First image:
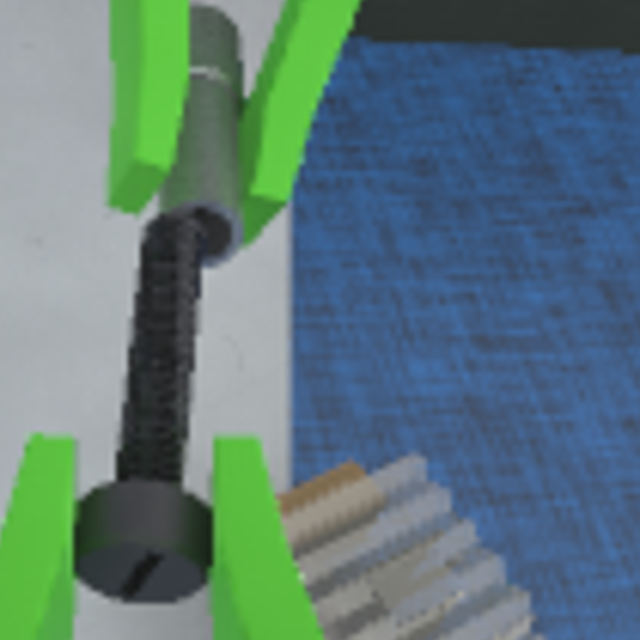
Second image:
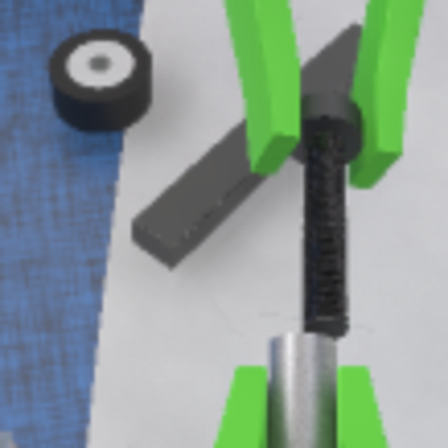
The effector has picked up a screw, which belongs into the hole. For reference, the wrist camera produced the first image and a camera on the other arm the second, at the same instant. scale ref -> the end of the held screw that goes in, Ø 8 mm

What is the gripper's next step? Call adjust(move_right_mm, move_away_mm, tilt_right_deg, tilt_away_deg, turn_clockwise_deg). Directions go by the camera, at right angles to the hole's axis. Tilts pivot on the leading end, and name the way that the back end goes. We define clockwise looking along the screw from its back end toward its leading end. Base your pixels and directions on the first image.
adjust(3.4, 2.0, 4, -12, 0)
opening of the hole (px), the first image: (200, 234)
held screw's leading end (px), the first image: (174, 231)
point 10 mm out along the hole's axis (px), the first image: (201, 282)
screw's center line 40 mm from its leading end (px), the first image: (147, 501)
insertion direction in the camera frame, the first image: [0.01, -0.60, 0.80]
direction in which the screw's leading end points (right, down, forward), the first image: [0.08, -0.75, 0.66]
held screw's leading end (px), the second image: (325, 331)
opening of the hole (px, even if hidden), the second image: (302, 343)
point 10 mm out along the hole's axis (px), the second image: (302, 287)
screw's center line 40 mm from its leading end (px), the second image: (324, 151)
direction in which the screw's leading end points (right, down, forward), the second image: [0.00, 0.81, -0.59]
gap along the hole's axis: 2 mm
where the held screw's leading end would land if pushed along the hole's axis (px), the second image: (325, 342)
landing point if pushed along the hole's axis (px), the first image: (174, 222)
